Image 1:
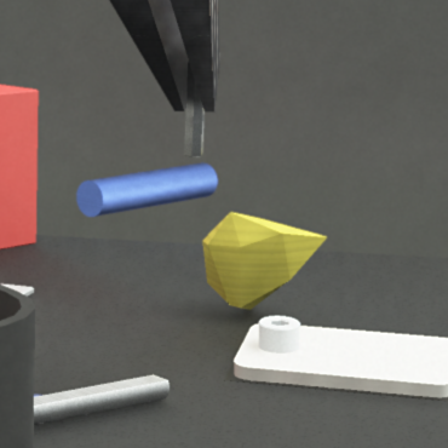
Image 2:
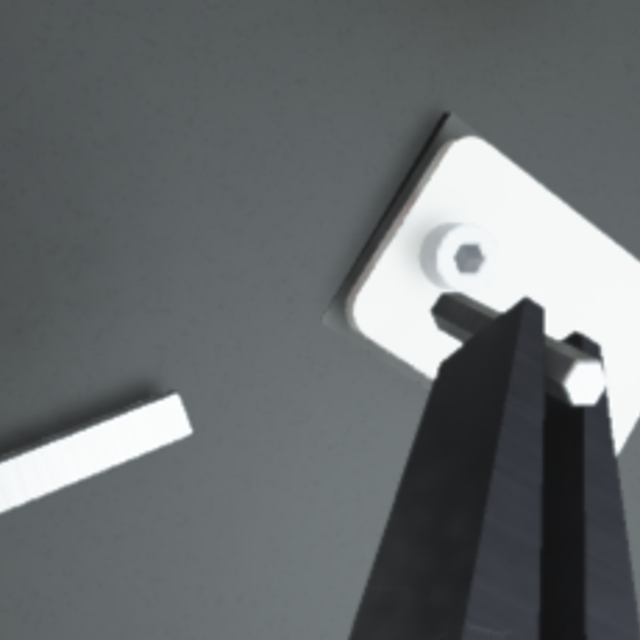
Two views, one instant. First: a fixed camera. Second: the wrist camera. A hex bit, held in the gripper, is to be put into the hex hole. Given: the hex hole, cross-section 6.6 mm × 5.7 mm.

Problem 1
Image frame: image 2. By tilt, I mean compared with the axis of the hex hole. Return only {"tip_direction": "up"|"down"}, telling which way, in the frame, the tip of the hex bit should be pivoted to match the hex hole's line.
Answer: {"tip_direction": "down"}
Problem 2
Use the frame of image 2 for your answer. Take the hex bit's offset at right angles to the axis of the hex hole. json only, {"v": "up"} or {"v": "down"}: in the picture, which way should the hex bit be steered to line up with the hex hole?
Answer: {"v": "up"}
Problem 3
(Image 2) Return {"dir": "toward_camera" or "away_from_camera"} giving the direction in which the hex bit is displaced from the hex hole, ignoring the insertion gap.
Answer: {"dir": "toward_camera"}
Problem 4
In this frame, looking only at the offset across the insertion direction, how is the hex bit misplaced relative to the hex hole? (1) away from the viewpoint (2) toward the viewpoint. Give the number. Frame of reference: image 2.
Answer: 2
